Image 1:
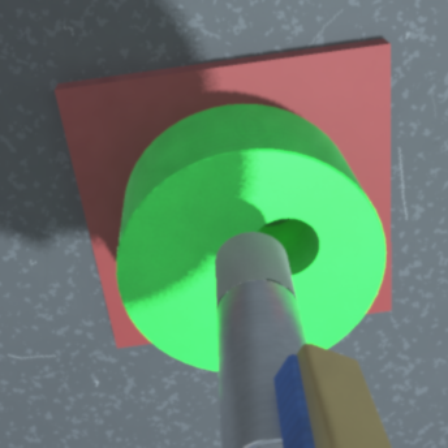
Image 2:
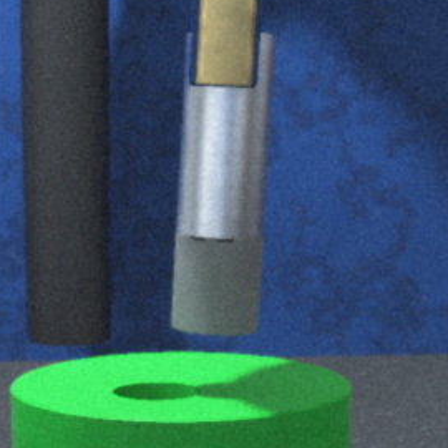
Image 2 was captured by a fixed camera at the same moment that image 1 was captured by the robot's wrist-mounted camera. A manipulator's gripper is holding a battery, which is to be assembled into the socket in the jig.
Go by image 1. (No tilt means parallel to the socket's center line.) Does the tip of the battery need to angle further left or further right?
Further left

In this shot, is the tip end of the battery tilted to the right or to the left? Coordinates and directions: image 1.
It's tilted to the right.

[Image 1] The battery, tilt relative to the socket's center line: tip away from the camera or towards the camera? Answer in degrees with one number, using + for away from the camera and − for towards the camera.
3

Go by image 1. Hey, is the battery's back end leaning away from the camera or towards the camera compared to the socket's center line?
Towards

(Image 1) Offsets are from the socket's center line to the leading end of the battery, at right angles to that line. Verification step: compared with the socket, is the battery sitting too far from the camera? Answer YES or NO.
NO

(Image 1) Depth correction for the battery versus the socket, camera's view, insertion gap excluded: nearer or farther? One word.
farther
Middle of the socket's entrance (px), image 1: (285, 248)
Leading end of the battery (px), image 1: (251, 262)
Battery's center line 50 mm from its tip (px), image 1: (268, 396)
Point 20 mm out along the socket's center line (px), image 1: (297, 288)
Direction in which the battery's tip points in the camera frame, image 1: [0.00, -0.37, 0.93]
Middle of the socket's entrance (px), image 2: (156, 390)
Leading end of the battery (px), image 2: (214, 328)
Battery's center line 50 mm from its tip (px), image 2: (226, 121)
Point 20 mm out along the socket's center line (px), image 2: (155, 311)
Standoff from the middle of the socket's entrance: 15.5 mm
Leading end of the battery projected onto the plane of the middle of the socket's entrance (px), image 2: (214, 390)
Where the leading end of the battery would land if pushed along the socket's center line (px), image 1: (244, 233)

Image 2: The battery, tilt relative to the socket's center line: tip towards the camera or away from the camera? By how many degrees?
Away, 1°

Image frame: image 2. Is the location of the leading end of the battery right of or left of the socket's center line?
Right

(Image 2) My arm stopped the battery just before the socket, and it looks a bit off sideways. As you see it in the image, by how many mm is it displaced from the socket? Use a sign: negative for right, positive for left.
-14.2 mm
